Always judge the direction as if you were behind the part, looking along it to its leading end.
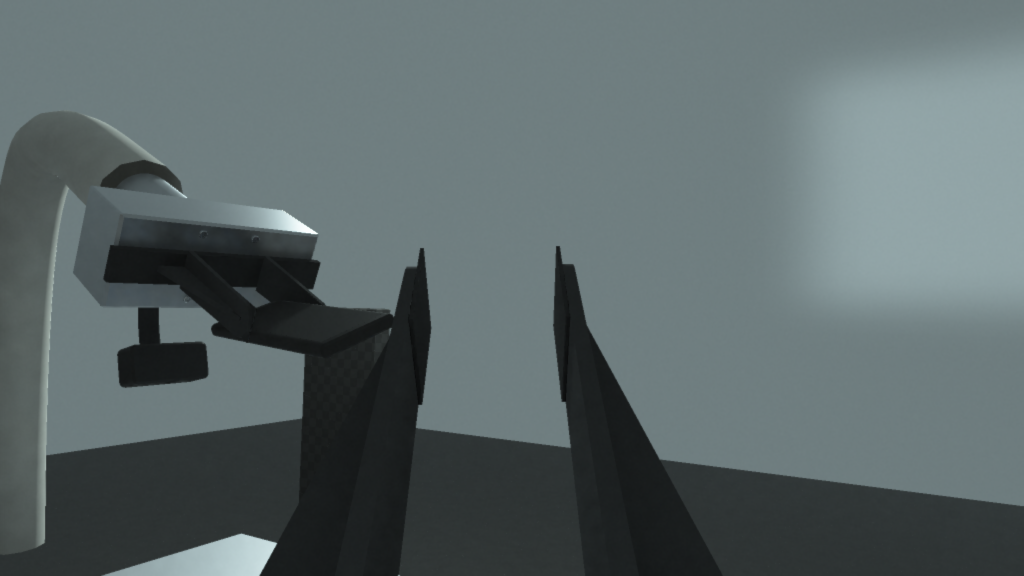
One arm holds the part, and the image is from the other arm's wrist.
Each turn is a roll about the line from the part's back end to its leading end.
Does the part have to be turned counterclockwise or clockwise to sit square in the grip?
counterclockwise
